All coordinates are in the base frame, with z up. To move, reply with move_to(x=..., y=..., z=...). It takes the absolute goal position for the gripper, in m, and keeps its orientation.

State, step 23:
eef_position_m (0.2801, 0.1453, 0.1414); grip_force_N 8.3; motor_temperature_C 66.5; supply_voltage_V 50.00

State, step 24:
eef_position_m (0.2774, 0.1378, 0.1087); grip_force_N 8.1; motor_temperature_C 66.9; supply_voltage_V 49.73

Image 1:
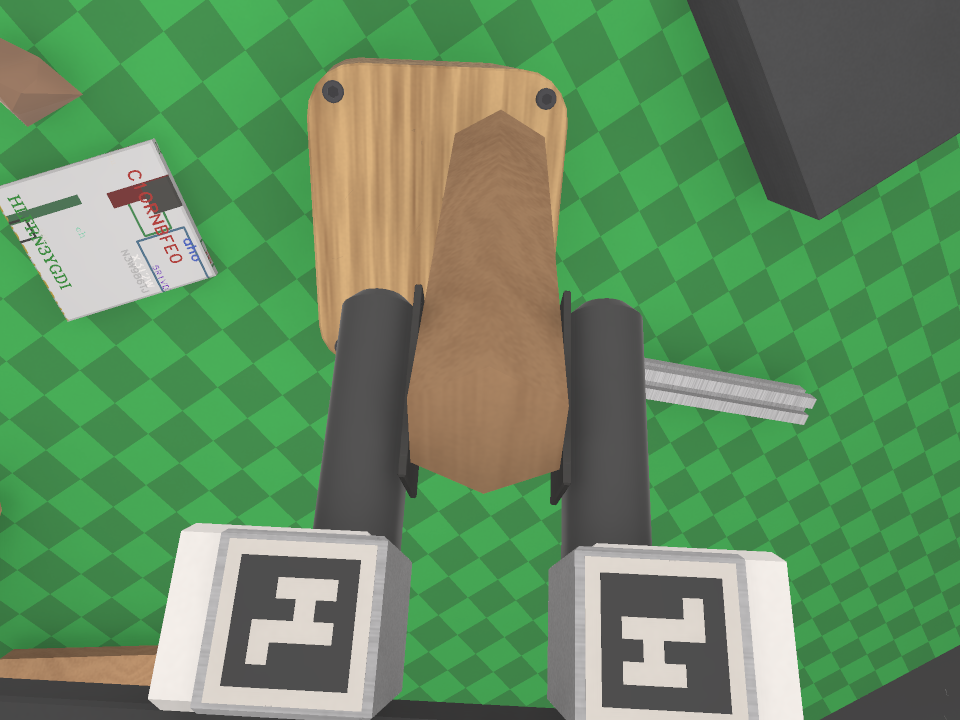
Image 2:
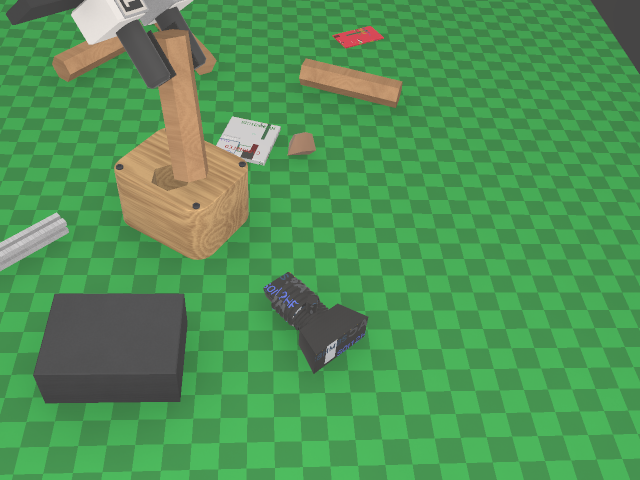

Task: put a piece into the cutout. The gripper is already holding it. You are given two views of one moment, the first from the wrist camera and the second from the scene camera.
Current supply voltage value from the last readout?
49.73 V

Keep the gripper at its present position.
move_to(x=0.2774, y=0.1378, z=0.1087)

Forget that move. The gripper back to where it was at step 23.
move_to(x=0.2801, y=0.1453, z=0.1414)
